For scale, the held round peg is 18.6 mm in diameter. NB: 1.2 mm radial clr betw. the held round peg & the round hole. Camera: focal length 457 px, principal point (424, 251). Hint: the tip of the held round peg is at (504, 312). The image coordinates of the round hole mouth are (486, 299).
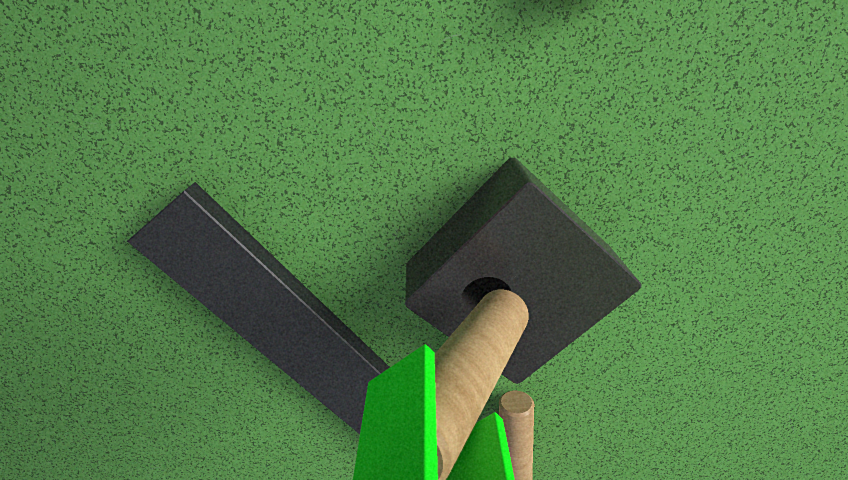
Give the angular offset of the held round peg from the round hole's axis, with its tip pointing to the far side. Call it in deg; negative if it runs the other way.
19.5
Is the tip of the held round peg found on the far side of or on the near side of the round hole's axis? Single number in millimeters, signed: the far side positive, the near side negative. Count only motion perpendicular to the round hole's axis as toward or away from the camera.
-2.4
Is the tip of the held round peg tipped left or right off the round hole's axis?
right
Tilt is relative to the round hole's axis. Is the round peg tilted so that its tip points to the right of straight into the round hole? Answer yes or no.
yes
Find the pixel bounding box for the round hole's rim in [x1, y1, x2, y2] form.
[460, 276, 512, 320]
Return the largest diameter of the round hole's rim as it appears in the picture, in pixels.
52
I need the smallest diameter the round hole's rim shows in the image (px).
43
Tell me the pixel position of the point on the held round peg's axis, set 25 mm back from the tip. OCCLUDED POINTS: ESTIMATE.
(485, 339)
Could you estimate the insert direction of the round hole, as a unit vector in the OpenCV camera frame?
[-0.02, -0.46, 0.89]
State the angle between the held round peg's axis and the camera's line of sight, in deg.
25.5
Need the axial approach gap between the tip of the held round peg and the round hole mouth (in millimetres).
14.5
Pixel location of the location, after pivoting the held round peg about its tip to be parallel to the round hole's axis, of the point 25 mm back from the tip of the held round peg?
(517, 357)
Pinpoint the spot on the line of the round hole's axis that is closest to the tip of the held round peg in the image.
(492, 320)
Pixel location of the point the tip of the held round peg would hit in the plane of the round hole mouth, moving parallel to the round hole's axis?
(497, 291)
